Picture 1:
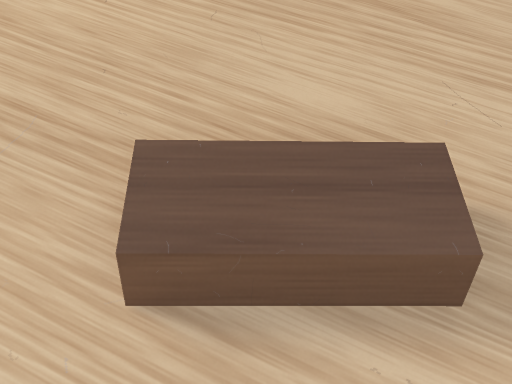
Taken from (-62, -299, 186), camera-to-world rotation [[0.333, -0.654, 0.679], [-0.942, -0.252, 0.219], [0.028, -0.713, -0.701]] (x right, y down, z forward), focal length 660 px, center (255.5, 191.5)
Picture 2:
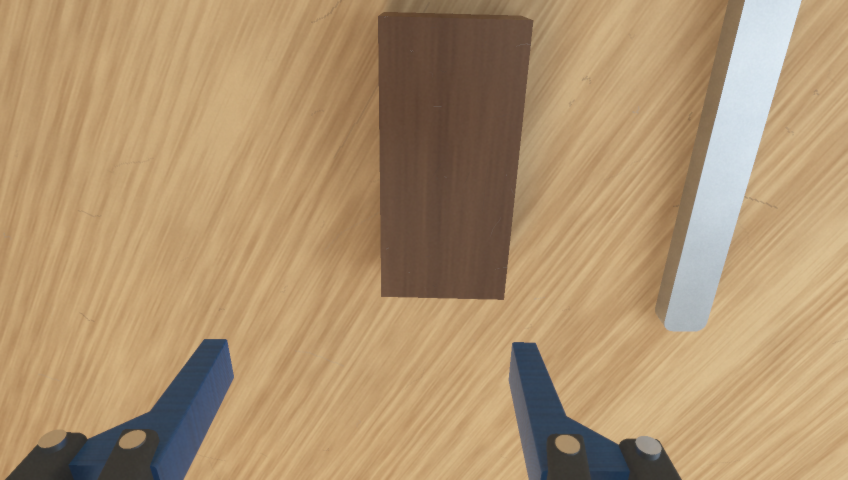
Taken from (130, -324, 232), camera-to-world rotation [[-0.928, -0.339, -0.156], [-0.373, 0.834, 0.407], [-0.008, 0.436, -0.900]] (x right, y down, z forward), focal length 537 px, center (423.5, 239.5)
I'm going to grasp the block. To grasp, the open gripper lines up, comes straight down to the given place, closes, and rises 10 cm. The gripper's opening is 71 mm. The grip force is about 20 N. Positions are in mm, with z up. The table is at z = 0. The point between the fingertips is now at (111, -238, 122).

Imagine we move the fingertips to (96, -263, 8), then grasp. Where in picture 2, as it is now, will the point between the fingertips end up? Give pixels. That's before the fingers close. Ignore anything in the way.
(448, 159)

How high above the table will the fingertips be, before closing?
8 mm

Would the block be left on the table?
No.

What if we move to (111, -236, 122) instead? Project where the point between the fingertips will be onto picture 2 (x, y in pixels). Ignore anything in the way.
(368, 365)

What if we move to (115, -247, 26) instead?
(391, 190)

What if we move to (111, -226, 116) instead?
(358, 376)

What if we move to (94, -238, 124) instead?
(433, 384)

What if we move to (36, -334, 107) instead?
(826, 104)

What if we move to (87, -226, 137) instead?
(441, 465)

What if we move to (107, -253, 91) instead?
(409, 258)
